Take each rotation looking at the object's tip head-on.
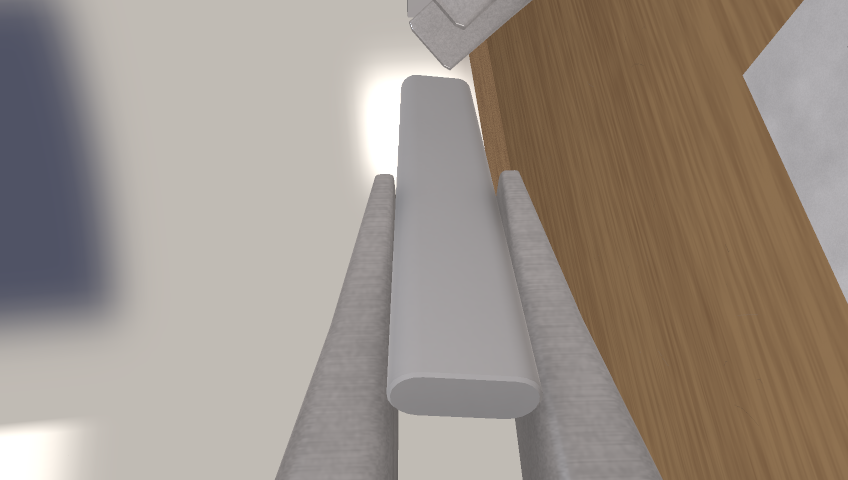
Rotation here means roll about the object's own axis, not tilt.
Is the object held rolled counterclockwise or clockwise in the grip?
Counterclockwise
